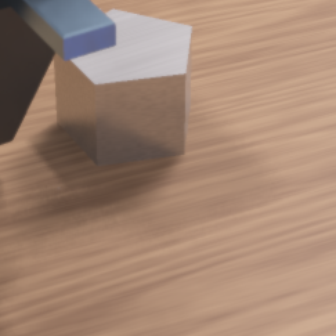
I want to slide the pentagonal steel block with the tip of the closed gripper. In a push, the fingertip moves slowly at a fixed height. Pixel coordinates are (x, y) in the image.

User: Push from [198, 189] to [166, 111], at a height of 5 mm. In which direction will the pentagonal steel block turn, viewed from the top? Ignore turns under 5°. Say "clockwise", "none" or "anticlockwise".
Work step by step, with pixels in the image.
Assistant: In the image, it goes mostly up.
The center of mass is at [128, 86]. Projected to the push's height, it's at [128, 111].
The push's line passes right of the center of mass.
Pushing up, right of the center of mass, turns it counterclockwise.
Answer: anticlockwise
